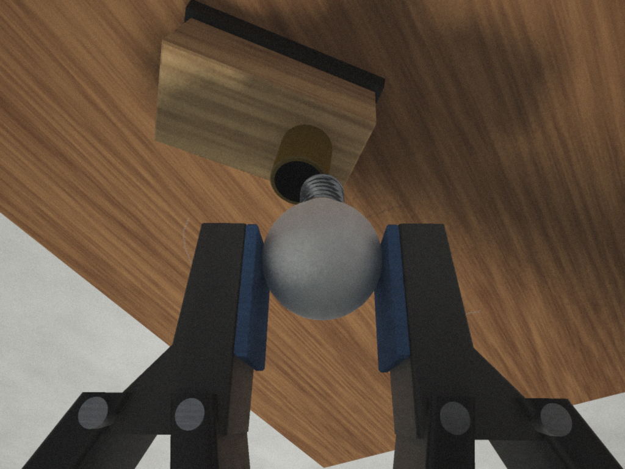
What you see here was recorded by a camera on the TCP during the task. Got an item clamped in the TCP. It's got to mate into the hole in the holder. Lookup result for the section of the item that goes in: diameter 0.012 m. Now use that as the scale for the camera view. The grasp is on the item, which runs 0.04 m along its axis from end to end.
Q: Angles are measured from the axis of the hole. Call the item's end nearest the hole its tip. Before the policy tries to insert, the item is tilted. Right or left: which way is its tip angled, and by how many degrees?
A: Left, 4.2 degrees

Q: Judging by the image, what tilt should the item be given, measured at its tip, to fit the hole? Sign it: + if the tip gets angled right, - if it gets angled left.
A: 4.2°

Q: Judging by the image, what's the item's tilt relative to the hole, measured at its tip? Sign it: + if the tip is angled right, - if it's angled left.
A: -4.2°

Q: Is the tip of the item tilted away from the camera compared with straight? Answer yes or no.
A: yes

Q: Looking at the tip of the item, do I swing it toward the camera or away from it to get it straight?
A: Toward

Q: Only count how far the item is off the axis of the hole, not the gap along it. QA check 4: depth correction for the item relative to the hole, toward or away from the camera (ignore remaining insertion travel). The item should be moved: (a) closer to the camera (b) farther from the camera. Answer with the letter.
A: a

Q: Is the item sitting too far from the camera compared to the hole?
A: Yes

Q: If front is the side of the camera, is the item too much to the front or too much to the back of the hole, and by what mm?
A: Too much to the back, 1.0 mm.

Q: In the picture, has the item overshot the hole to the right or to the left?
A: It has overshot to the right.

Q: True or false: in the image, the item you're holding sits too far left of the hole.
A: False

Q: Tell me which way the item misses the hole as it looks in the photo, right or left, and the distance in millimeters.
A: Right, 6.7 millimeters
